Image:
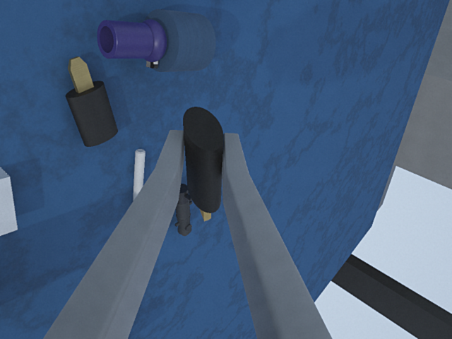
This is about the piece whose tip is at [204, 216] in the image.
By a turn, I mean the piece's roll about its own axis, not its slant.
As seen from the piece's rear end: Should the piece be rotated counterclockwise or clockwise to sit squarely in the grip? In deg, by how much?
20° clockwise
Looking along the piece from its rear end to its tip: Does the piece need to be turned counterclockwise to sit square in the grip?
No
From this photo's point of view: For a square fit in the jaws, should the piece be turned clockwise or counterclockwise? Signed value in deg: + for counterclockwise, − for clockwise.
-20
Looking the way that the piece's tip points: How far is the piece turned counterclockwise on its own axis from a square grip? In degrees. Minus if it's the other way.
20
